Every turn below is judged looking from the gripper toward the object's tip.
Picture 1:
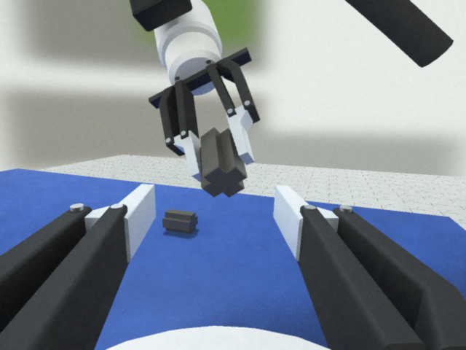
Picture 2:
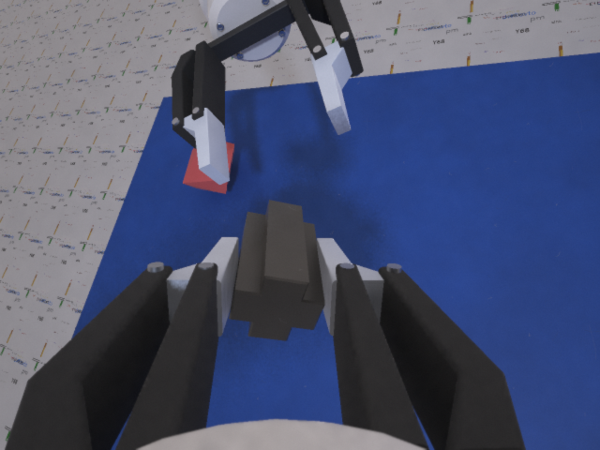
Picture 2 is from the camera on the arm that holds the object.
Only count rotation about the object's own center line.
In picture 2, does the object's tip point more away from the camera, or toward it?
Away
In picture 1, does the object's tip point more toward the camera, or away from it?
Toward
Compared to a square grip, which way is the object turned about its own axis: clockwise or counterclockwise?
Clockwise
